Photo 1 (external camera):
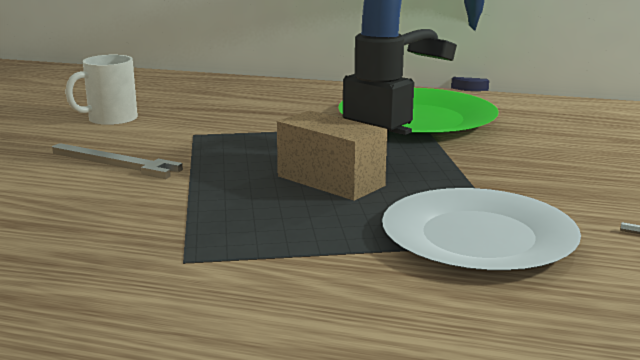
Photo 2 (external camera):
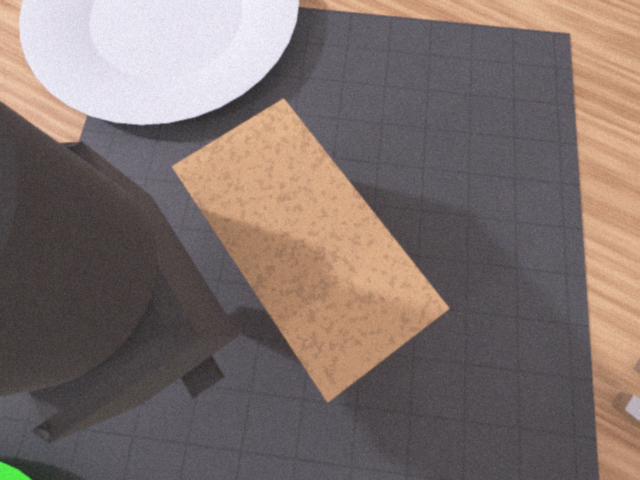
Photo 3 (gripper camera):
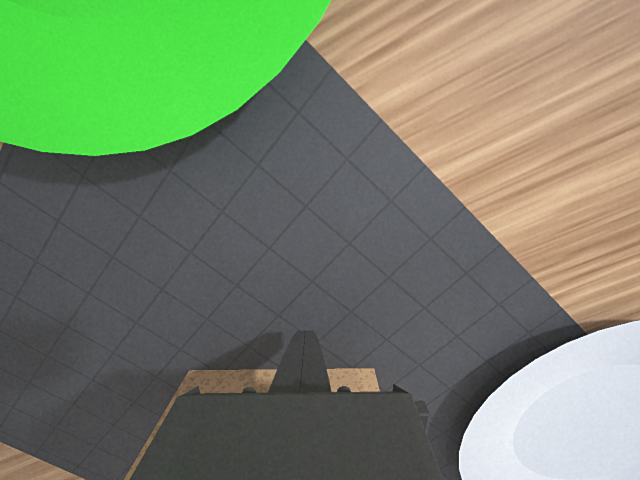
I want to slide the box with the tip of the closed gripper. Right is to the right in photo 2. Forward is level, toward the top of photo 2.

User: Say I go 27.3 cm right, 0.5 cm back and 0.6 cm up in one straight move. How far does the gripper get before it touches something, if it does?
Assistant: About 1.9 cm
